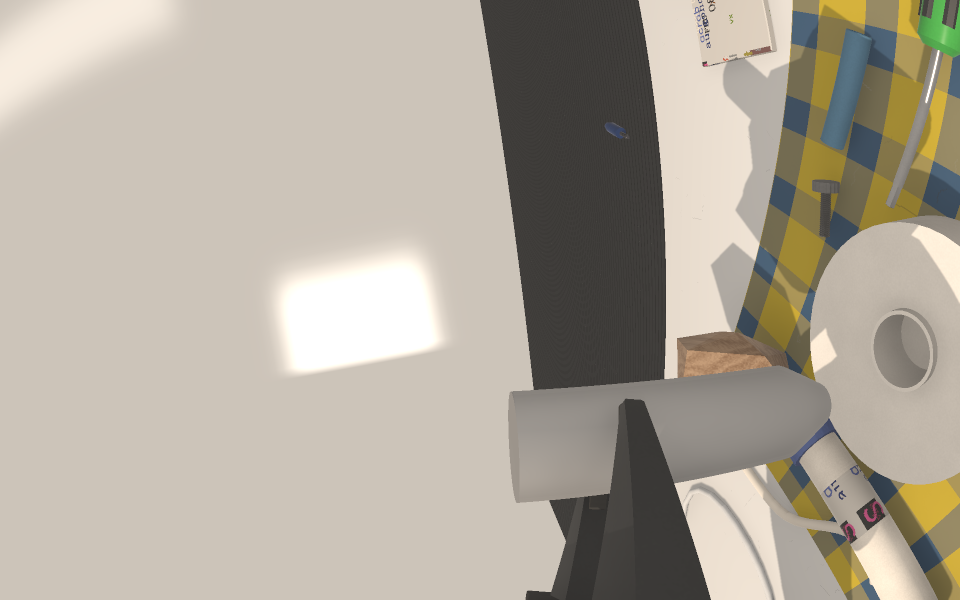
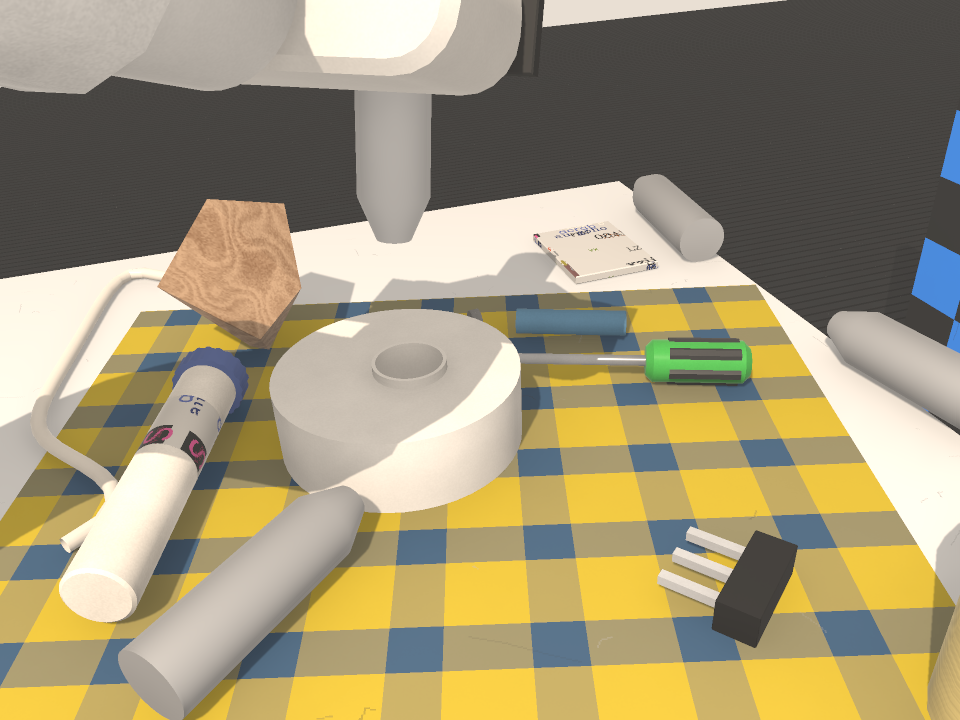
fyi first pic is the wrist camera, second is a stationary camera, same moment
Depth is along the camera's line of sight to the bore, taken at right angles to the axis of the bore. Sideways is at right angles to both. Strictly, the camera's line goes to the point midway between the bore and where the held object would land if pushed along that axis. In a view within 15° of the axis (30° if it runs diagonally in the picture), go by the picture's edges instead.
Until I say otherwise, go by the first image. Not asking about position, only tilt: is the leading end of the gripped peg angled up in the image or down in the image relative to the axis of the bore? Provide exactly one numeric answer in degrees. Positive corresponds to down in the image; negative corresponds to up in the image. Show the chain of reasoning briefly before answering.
Leading end at (816, 404)
50 mm back along its center line: (676, 430)
If it were straight, that would be at (683, 461)
The difference has a component of 32.0 px up in the image
At about 3.85 px/mm, that's 32.0 / 3.85 = 8.3 mm
Its rear end leans asin(8.3 / 50) = 10° that way, so its leading end points down in the image
Answer: 10
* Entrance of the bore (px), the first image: (900, 351)
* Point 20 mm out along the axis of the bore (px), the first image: (874, 366)
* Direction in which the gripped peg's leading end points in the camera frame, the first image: [1.00, -0.04, 0.02]
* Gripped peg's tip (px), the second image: (394, 238)
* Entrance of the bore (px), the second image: (409, 360)
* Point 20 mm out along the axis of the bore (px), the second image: (404, 317)
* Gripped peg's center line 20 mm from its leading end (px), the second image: (393, 185)
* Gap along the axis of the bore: 54.5 mm
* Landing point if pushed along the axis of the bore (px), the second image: (406, 363)
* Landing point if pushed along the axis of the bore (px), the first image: (903, 356)
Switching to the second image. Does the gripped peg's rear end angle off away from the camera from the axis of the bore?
Yes
